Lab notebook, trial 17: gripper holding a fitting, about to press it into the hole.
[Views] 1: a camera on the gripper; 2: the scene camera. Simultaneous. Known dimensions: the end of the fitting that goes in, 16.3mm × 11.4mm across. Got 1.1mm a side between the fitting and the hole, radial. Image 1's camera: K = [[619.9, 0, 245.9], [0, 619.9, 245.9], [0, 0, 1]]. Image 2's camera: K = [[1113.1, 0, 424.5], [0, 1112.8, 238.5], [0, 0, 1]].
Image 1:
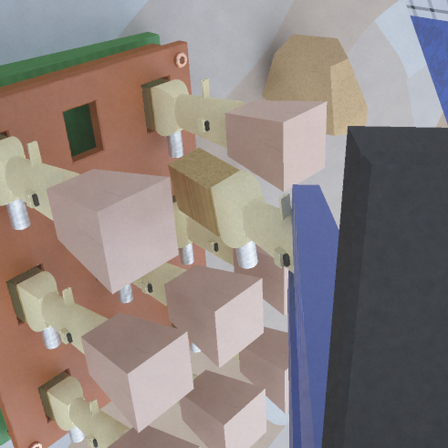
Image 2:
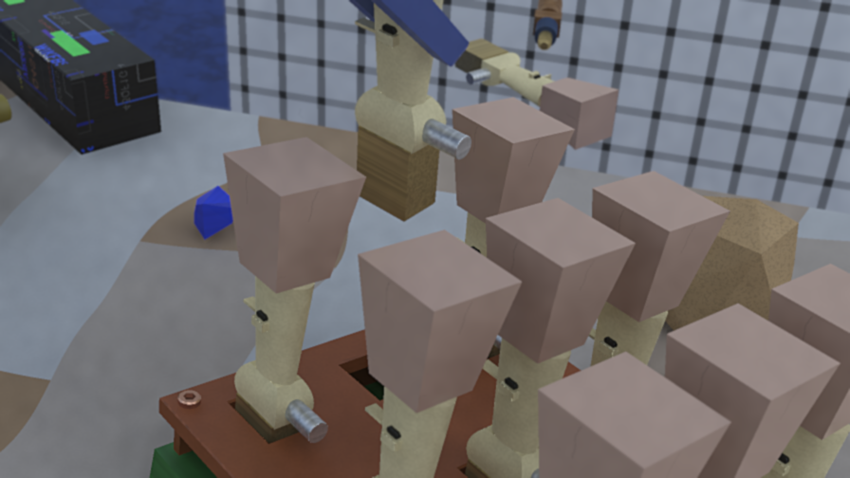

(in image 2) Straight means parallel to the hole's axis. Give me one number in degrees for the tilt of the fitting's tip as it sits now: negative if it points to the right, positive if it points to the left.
-4°

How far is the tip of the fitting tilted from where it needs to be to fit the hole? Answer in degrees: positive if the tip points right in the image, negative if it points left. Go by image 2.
+4°

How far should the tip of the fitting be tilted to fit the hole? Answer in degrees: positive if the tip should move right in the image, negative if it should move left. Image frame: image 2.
-4°

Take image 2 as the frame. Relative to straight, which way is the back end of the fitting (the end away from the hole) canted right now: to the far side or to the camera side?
Camera side

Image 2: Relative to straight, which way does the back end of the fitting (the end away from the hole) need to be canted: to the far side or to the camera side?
Far side

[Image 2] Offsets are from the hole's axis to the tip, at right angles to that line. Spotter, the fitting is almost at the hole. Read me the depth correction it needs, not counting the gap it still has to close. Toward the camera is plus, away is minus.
-2.9 mm

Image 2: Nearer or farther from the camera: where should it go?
farther

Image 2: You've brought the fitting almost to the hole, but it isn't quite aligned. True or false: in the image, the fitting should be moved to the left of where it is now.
False

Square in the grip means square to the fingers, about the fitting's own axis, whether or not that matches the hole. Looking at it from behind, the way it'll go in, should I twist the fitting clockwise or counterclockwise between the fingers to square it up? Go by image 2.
clockwise

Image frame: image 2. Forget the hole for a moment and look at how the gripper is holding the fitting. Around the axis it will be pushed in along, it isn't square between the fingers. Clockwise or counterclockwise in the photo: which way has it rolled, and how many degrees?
counterclockwise, 16 degrees

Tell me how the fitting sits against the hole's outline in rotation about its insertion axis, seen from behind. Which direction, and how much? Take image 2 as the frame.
Counterclockwise, 10 degrees

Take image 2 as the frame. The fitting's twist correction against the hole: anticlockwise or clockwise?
The twist correction is clockwise.

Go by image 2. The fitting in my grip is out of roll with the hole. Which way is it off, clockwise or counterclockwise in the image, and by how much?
Counterclockwise, by 10°.
